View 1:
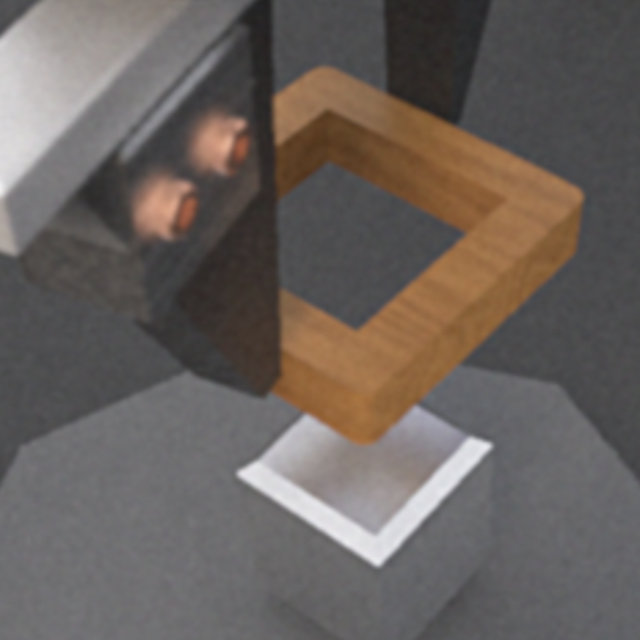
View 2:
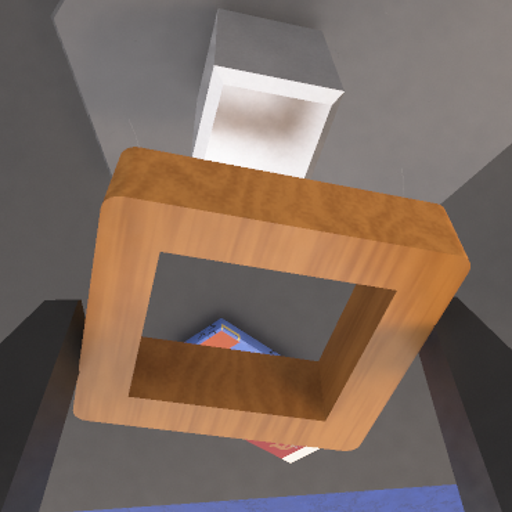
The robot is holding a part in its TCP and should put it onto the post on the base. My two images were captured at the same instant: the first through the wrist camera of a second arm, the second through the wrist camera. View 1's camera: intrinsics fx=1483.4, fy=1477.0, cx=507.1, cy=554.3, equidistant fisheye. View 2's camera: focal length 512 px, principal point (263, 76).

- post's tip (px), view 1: (363, 449)
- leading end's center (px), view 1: (342, 265)
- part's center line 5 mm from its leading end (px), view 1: (341, 231)
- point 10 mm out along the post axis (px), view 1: (359, 397)
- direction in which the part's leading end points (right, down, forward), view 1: [-0.06, 0.57, 0.82]
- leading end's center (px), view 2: (253, 288)
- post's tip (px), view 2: (264, 139)
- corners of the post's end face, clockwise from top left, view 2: (223, 84), (331, 105), (300, 188), (201, 171)
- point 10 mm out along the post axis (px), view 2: (267, 177)
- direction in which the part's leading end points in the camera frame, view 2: [-0.02, -0.47, 0.88]
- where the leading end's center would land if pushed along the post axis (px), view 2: (247, 151)
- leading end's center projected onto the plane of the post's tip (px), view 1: (355, 425)
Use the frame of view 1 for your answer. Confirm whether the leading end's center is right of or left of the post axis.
left
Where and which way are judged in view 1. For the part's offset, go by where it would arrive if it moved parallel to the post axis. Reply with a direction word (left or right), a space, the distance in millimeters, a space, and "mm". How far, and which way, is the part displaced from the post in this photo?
left 0.8 mm
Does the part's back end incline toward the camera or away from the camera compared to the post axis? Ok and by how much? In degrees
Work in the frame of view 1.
away, 1°
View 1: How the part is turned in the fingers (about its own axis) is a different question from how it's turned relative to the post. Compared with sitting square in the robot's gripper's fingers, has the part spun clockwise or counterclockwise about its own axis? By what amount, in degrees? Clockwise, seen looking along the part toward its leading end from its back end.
clockwise, 14°
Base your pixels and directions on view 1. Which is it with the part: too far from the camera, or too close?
Too far from the camera, 3.8 mm.
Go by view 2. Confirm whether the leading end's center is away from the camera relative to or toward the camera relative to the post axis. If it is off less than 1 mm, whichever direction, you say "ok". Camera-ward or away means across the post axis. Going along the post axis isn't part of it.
away
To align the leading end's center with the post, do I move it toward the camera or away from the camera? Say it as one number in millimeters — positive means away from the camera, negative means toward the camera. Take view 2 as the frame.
-2.4
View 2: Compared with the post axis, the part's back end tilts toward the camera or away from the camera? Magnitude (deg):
toward, 1°
